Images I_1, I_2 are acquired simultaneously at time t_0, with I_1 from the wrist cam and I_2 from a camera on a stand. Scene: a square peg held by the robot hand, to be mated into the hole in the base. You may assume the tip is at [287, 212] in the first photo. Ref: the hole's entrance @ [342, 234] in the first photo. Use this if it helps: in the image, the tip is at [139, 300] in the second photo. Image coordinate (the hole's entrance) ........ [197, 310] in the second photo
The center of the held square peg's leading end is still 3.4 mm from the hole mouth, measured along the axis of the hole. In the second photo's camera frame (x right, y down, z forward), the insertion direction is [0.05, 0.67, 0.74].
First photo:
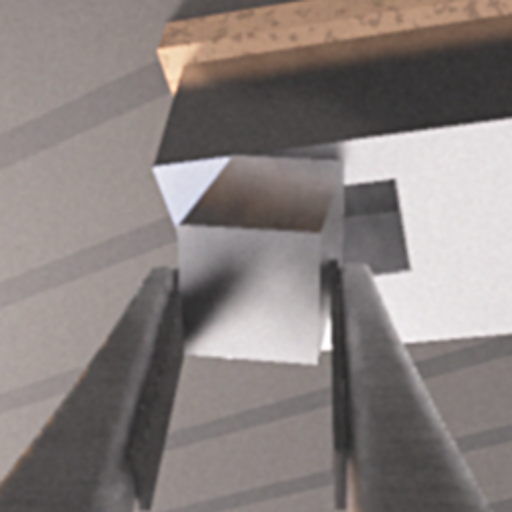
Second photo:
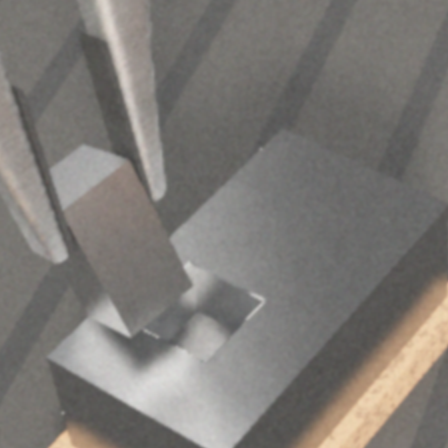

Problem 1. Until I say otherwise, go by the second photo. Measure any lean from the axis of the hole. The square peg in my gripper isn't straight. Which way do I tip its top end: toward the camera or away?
Toward the camera.
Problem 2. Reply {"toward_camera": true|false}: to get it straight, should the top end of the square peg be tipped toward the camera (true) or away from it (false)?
{"toward_camera": true}
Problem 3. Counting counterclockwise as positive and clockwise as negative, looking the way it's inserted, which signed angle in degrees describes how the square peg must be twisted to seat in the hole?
10°
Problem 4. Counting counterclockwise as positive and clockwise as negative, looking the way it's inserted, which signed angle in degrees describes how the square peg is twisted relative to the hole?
-10°
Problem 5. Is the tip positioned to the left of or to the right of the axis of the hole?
left
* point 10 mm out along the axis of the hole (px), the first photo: [340, 285]
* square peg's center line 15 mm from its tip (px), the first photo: [268, 252]
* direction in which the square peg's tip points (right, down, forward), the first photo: [0.15, -0.35, 0.92]
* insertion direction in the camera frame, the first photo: [0.07, -0.67, 0.74]
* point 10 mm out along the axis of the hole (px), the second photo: [191, 273]
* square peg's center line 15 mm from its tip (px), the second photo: [104, 234]
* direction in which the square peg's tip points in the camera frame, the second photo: [0.35, 0.77, 0.53]
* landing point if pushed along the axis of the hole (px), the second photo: [142, 313]
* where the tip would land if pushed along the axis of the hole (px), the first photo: [289, 196]
